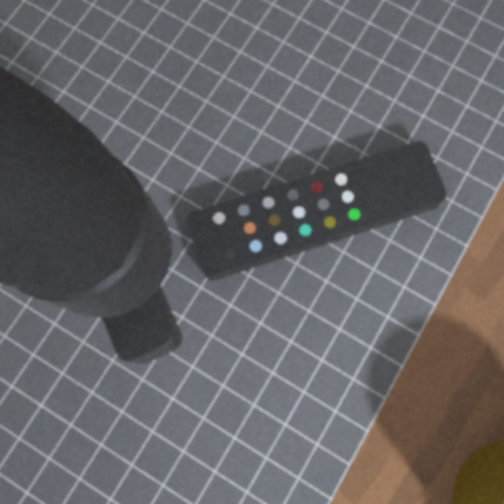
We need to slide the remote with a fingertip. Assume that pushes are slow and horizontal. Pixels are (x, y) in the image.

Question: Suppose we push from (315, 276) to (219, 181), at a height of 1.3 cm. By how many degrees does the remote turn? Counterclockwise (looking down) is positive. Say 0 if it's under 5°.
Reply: -36
